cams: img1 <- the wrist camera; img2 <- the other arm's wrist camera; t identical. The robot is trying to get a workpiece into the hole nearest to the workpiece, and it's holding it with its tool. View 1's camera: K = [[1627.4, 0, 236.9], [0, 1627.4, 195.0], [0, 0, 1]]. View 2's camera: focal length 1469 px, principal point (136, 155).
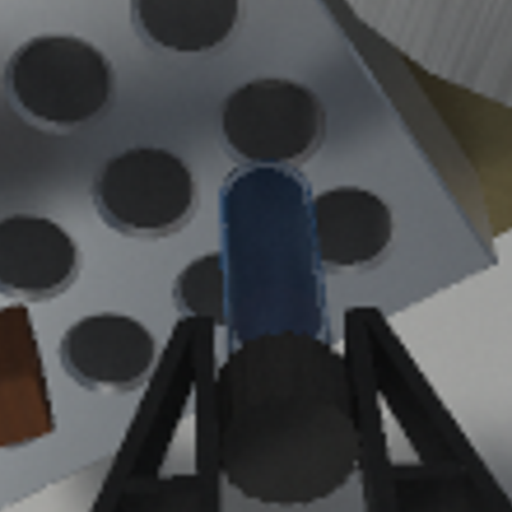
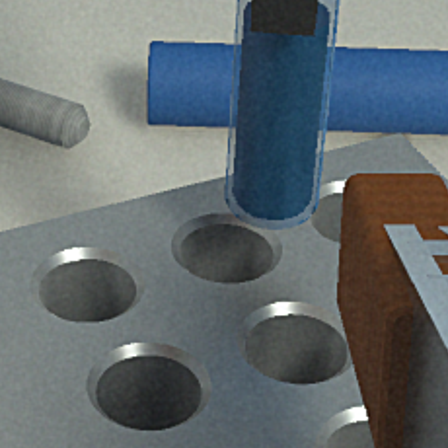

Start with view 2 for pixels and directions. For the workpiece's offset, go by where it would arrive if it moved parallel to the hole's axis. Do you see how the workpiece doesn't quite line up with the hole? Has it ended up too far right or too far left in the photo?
It's ended up too far right.
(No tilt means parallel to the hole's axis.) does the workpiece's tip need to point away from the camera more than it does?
yes
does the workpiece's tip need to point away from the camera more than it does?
yes
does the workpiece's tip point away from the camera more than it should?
no
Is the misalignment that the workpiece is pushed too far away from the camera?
No
